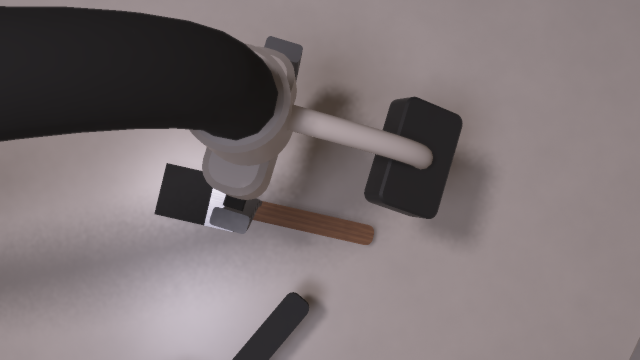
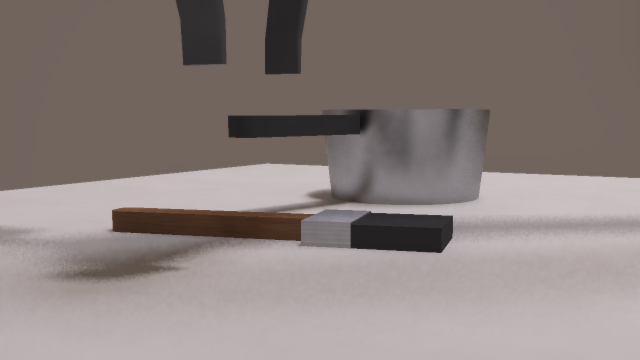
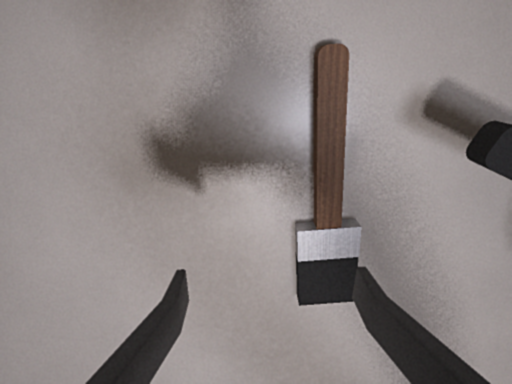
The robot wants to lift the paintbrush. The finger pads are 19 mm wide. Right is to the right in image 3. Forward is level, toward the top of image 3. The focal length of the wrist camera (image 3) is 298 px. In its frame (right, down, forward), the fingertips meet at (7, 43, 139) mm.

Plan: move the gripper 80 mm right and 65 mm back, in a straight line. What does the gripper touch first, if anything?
Nothing

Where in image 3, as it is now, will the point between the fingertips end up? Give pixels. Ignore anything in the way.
(412, 374)

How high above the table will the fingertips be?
88 mm

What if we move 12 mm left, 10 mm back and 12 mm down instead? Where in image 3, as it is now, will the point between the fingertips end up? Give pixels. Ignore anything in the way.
(245, 284)

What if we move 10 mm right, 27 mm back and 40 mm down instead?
(281, 274)
